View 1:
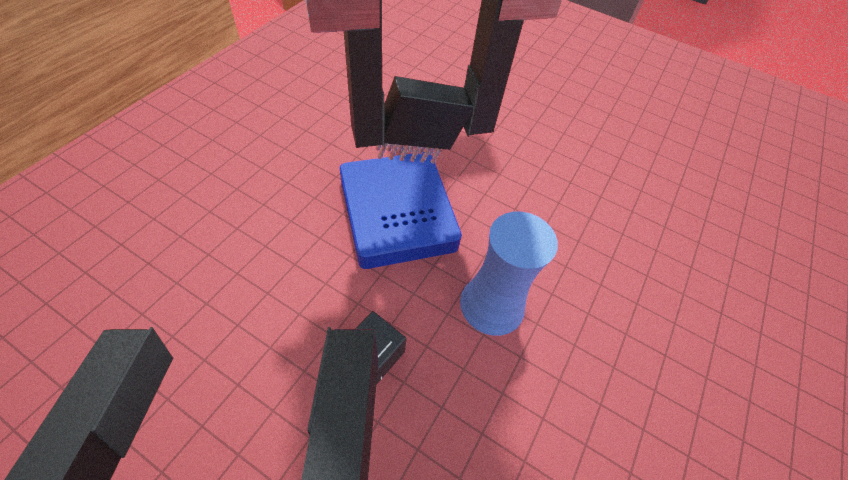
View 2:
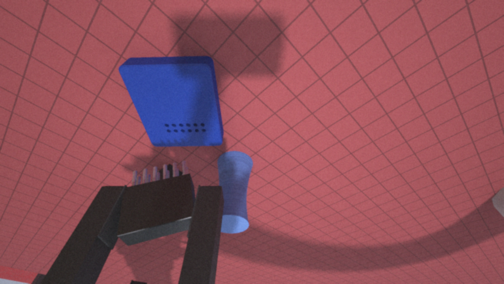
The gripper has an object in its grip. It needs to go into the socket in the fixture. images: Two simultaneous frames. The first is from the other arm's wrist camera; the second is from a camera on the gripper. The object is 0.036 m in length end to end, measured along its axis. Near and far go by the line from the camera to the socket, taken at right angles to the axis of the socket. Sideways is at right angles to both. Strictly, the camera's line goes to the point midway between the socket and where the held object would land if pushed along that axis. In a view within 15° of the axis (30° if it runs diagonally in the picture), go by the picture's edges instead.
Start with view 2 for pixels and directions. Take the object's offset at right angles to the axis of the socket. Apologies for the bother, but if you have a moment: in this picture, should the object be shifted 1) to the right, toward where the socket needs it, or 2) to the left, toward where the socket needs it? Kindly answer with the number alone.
1
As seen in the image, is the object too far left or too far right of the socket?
Too far left
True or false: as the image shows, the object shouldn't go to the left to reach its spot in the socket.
True
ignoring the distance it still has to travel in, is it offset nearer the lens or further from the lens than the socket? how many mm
nearer the lens, 2 mm
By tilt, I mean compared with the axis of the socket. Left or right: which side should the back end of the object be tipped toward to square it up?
Left
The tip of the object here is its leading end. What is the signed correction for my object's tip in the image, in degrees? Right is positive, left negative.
15.6°
